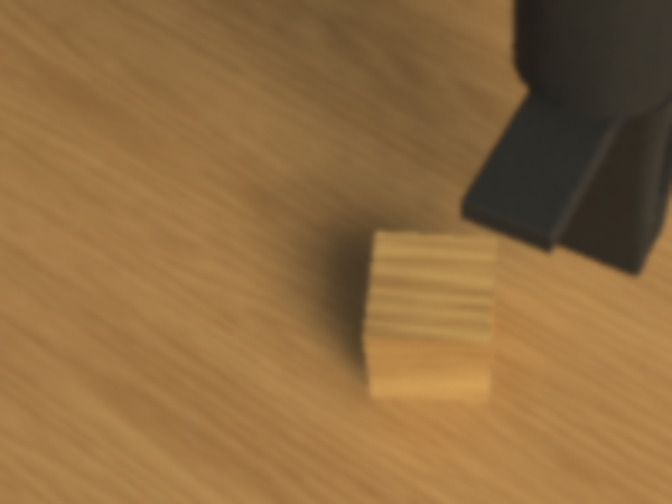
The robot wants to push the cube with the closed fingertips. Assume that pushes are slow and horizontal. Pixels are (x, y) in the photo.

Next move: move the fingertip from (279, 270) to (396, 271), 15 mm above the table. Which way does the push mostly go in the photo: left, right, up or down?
right

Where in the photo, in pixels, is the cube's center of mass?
(433, 318)

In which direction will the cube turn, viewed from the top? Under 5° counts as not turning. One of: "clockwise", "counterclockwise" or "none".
clockwise
